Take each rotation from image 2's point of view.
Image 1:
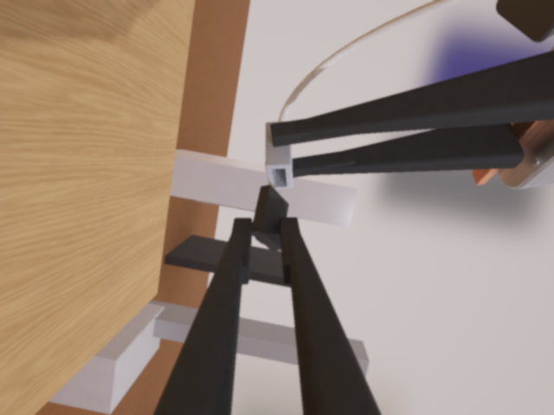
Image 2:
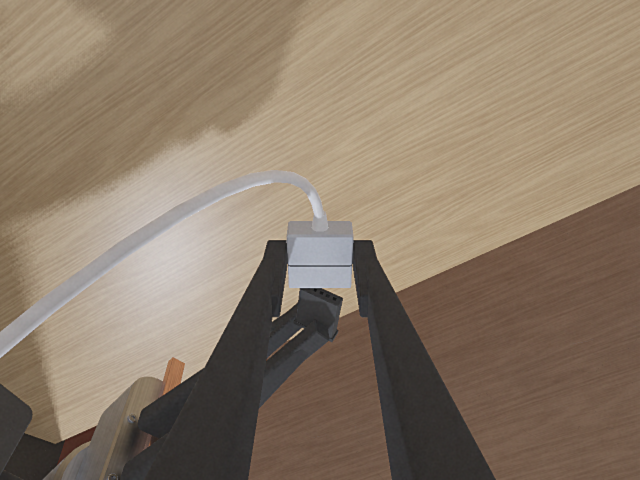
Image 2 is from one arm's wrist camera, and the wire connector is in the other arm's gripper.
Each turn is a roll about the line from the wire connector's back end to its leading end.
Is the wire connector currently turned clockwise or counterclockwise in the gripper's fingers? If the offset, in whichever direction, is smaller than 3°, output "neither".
clockwise
